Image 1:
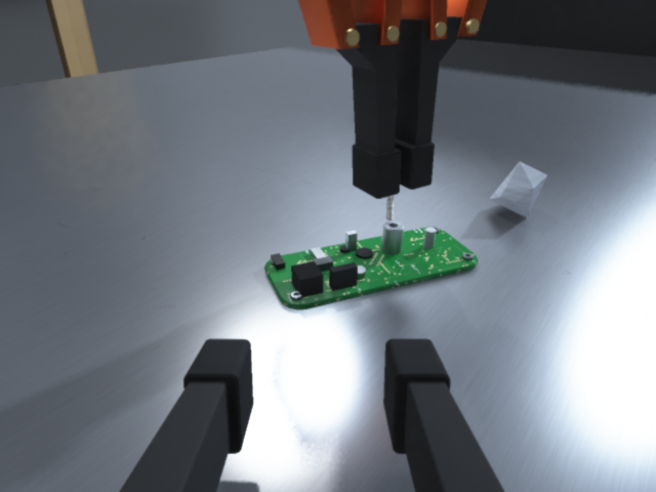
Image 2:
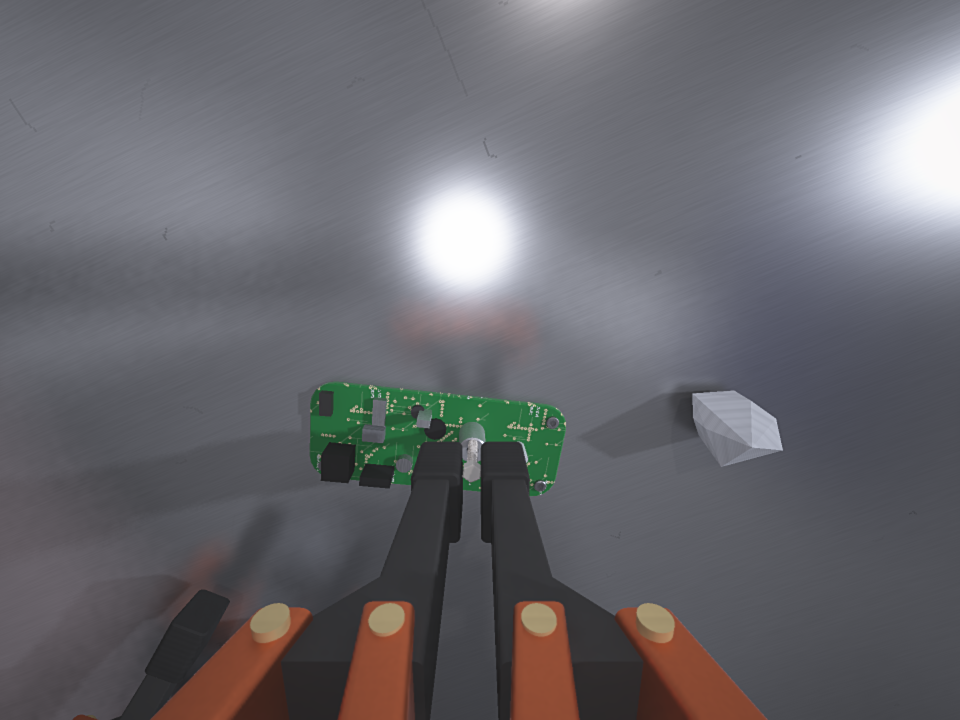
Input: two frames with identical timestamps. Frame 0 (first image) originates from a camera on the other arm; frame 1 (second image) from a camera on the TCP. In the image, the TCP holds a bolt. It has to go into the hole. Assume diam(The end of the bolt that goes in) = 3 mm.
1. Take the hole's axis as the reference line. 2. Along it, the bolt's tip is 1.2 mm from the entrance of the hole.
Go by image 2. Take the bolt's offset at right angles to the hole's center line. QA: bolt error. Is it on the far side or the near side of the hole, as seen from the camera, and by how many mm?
Near side, 3.2 mm
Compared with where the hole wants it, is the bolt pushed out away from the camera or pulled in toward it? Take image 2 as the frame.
Pulled in
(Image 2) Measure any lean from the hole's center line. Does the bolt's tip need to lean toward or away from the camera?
It needs to lean toward the camera.
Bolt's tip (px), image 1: (389, 219)
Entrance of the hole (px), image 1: (393, 225)
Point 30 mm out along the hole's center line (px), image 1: (400, 156)
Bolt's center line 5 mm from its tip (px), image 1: (389, 208)
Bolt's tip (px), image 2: (472, 443)
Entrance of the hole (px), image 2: (472, 450)
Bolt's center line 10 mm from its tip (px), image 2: (472, 459)
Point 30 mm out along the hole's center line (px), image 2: (474, 512)
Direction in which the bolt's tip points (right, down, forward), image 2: [0.00, -0.24, 0.97]
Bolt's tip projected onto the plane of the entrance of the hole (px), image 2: (472, 441)
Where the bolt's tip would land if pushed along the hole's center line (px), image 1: (389, 222)
